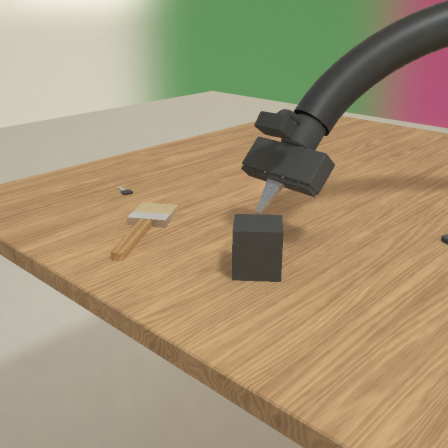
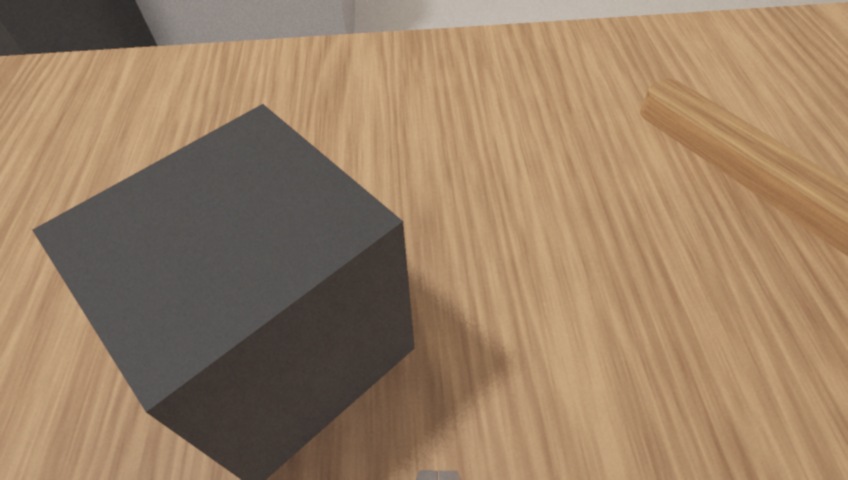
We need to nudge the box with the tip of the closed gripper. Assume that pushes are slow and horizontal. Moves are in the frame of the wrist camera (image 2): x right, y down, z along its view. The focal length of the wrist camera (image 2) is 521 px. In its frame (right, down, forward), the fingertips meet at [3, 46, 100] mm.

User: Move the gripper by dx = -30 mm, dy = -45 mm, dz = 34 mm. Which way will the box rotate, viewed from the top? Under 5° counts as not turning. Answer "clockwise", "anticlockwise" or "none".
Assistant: anticlockwise
